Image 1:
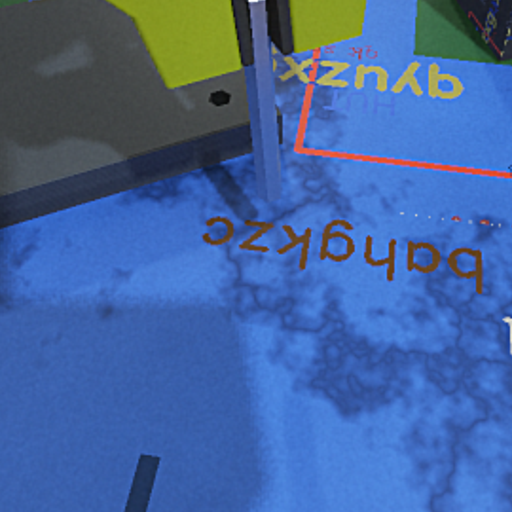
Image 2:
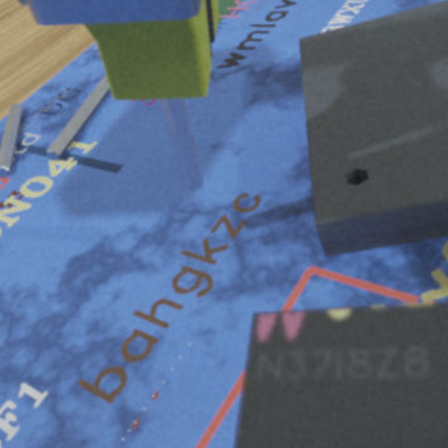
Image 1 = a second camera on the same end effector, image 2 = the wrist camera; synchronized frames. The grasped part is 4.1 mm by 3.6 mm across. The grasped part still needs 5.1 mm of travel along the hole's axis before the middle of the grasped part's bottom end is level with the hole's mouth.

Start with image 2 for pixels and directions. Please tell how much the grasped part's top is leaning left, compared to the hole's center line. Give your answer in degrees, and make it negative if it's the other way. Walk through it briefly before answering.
Bottom at (193, 184)
10 mm back along its center line: (182, 142)
If it were straight, that would be at (174, 143)
The difference has a component of 8.3 px right
At about 5.73 px/mm, that's 8.3 / 5.73 = 1.4 mm
Its top leans asin(1.4 / 10) = 8° that way, so its bottom points left
=> -8
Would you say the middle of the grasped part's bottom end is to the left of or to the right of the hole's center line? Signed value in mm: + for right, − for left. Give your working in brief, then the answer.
Bottom at (193, 184), hole at (356, 176)
Gap along the axis ≈ 5.1 mm
Pushed straight in, it lands at (202, 204)
Its miss has a component of 153.8 px left
Scale that way ≈ 5.5 px/mm
Offset = 153.8 / 5.5 = 28.0 mm
=> -28.0
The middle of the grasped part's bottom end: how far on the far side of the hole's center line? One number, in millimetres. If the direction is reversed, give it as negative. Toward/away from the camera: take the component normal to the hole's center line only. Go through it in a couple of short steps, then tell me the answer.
Image 2: bottom at (193, 184), hole at (356, 176)
Image 1: bottom at (270, 194), hole at (219, 98)
Let g be the gap along the axis, d the offset away from image 2's camera, and s the offset to the right in image 2
s ≈ -28.0 mm
In image 2 it looks 5.1 mm out along the axis: 0.75 g + 0.65 d + 0.11 s = 5.1
In image 1 it looks -16.0 mm out along the axis: 0.71 g - 0.31 d + 0.63 s = -16.0
Solving: g = 5.2 mm, d = 6.6 mm
=> 6.6
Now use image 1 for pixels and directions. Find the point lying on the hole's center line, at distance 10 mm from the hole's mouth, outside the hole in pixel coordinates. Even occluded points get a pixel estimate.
(215, 58)
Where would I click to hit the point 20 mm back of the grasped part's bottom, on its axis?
(261, 93)
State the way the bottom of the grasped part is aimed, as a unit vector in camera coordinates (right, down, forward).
[0.02, 0.74, 0.68]
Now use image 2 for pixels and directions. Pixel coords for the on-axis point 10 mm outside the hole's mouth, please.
(345, 132)
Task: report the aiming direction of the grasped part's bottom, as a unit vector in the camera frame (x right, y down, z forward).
[0.16, 0.76, 0.63]
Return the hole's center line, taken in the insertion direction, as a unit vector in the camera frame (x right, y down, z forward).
[0.31, 0.74, 0.59]
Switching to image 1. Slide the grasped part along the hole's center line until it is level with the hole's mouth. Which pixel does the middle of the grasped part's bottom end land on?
(270, 213)
